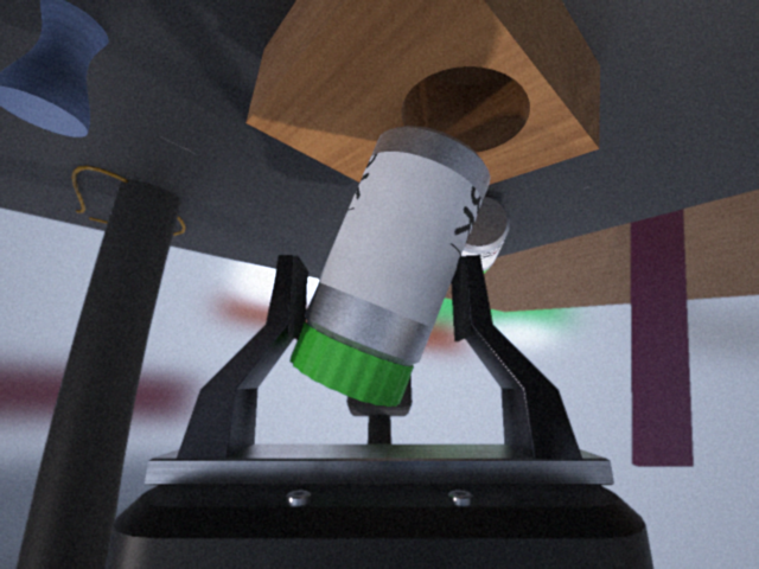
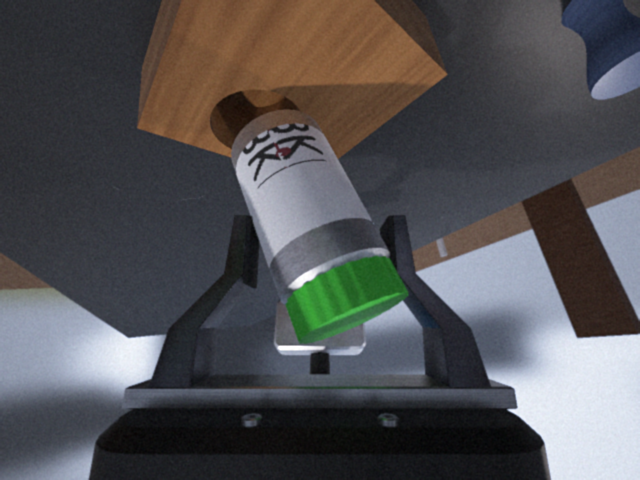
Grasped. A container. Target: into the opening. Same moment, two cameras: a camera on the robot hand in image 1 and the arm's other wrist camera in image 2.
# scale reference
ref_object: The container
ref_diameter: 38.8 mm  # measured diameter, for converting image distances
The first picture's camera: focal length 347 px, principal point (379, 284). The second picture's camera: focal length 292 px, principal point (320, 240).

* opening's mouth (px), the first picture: (462, 117)
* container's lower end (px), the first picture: (434, 159)
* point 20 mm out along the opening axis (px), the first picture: (457, 172)
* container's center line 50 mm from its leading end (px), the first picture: (377, 300)
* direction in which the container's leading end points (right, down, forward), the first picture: [0.38, -0.92, 0.07]
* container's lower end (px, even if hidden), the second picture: (276, 147)
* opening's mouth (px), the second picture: (258, 126)
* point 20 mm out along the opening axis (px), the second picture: (261, 165)
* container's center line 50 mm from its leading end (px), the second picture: (322, 247)
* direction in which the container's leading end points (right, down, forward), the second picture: [-0.38, -0.83, 0.41]
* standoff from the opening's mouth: 14.4 mm
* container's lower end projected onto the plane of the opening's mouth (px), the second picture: (273, 119)
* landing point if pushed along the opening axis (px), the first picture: (438, 121)

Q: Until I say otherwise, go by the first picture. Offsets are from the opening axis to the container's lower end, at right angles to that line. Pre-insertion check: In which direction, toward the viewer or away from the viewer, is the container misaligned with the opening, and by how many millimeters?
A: Away from the viewer, 2.3 mm

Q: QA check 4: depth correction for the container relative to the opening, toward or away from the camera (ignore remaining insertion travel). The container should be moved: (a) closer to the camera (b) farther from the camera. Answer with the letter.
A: a

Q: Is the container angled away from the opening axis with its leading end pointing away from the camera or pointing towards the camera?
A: towards

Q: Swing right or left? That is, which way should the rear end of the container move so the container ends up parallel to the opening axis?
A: right

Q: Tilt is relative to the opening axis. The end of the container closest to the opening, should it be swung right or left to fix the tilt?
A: It should be swung left.

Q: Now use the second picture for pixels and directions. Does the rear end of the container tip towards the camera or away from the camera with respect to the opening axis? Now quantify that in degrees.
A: towards, 8 degrees

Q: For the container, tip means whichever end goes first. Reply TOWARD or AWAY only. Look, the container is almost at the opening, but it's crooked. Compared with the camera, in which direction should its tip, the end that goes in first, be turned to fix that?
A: TOWARD
